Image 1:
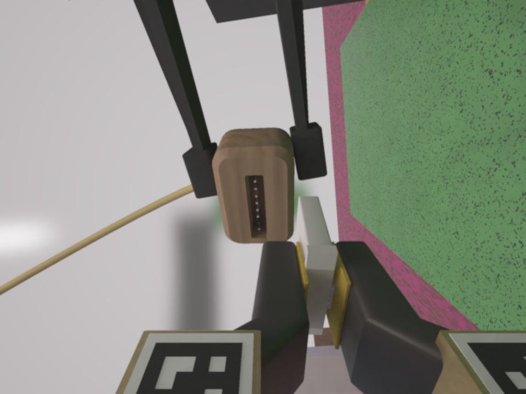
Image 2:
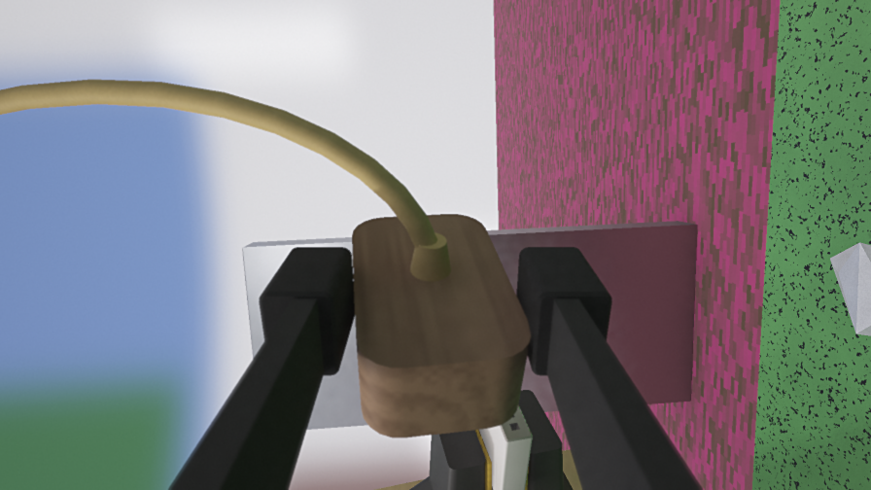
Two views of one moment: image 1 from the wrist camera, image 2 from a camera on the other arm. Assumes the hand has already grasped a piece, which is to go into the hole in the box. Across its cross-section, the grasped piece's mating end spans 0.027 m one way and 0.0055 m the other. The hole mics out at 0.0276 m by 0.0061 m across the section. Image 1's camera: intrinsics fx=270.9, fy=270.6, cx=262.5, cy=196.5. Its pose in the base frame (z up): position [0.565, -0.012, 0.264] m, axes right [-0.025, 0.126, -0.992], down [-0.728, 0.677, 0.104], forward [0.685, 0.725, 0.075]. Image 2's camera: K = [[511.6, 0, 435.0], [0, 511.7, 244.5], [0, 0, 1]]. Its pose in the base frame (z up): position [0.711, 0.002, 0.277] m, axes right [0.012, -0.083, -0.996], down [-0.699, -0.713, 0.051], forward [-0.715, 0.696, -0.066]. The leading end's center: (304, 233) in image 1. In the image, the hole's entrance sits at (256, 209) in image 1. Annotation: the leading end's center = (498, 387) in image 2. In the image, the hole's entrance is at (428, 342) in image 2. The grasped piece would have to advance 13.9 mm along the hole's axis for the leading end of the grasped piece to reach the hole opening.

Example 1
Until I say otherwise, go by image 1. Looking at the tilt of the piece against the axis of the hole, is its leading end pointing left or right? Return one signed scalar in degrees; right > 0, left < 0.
-1.2
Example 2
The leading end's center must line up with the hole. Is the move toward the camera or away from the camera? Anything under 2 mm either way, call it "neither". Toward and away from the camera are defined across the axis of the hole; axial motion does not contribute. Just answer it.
neither
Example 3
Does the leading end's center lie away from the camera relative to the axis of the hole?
No
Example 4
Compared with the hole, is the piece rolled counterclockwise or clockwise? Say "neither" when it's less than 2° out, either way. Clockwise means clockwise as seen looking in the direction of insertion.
Clockwise
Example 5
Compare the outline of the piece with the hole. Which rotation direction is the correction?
Counterclockwise
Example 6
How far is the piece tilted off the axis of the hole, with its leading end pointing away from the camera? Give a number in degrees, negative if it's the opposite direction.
3.2
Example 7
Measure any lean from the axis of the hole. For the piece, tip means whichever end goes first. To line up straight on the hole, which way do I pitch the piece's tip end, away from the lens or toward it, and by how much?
Toward the lens, 3.2°
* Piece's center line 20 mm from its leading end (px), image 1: (313, 288)
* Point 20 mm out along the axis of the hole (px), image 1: (252, 252)
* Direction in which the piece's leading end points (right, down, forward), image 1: [0.02, -0.53, 0.85]
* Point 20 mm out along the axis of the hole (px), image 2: (425, 409)
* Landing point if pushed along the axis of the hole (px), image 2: (505, 340)
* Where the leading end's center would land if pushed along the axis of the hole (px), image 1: (301, 206)
